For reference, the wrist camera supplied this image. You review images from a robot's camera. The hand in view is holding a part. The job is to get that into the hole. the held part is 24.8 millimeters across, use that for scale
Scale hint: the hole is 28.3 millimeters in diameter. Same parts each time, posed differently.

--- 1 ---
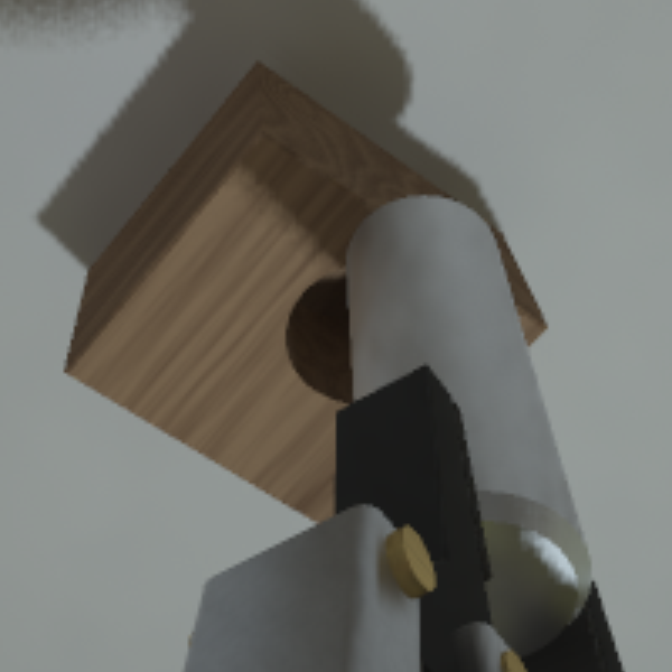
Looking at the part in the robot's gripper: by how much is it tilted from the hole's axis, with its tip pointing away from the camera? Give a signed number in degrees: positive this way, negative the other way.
-1.8
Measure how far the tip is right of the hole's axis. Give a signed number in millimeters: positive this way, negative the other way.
12.2
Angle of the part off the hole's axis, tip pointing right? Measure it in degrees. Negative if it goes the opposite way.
4.8
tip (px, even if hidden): (421, 255)

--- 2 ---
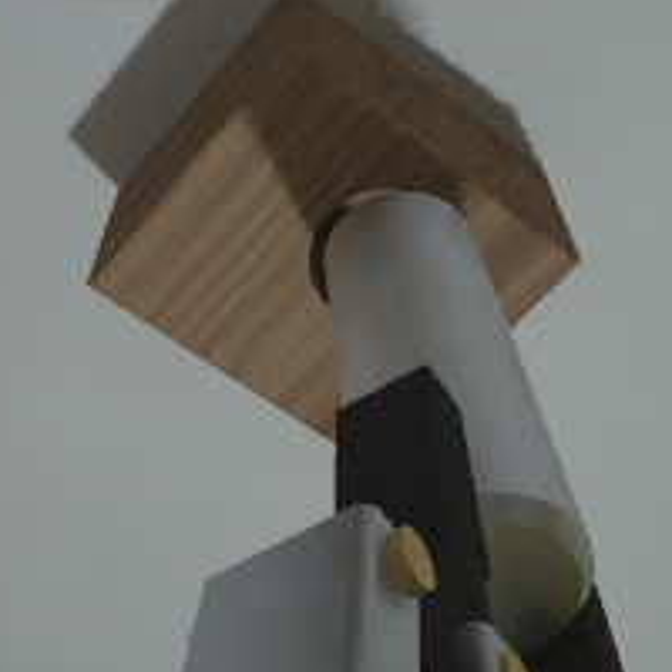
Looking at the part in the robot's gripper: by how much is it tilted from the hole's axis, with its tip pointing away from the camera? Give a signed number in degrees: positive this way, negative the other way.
-1.4
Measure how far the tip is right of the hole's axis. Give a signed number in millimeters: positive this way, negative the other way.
1.2
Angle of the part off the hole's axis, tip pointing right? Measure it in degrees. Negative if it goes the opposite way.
-4.0
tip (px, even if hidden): (398, 250)

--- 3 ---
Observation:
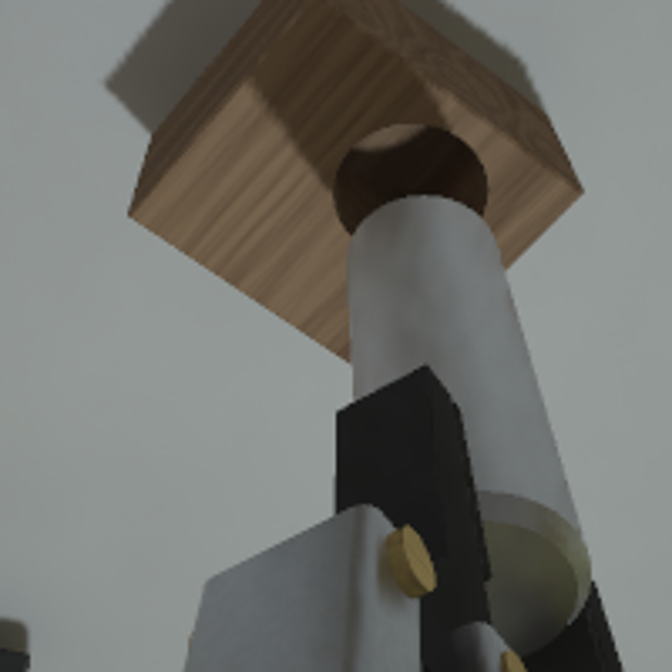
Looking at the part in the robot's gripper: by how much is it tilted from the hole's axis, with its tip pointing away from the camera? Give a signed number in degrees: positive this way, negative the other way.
0.0
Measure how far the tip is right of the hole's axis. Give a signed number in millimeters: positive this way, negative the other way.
0.0
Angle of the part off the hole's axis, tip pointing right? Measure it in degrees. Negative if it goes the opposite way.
0.0
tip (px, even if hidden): (421, 255)

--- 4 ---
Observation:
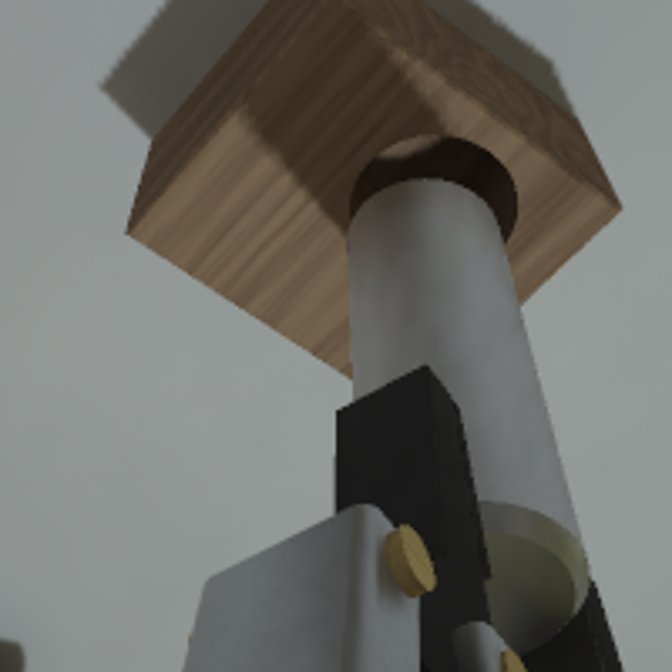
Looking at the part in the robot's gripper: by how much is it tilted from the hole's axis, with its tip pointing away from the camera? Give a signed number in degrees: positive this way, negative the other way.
-2.5
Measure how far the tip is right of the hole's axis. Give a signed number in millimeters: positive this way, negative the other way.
-2.6
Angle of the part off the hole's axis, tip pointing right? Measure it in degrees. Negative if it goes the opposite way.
0.6
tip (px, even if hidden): (422, 235)

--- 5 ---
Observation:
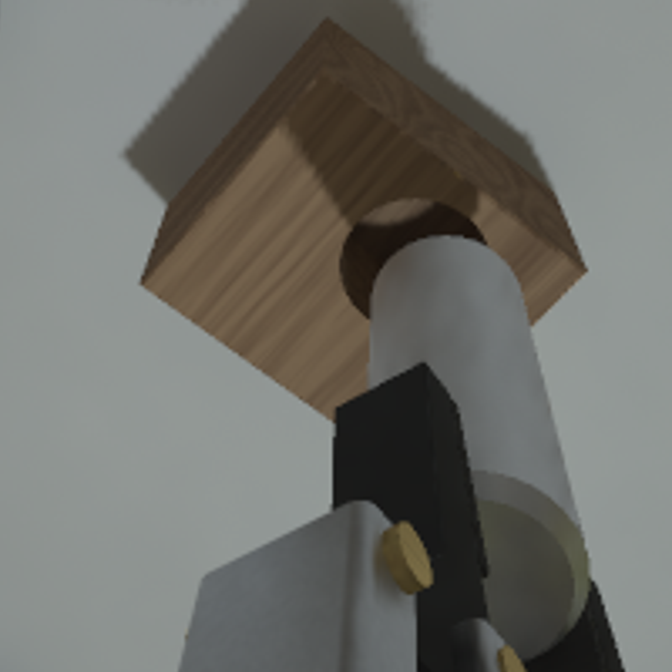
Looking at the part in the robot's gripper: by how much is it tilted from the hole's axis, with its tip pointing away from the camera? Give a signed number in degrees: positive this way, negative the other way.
4.9
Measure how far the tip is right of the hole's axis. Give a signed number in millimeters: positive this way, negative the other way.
4.6
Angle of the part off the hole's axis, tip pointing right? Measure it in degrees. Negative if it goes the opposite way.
1.7
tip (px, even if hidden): (446, 300)
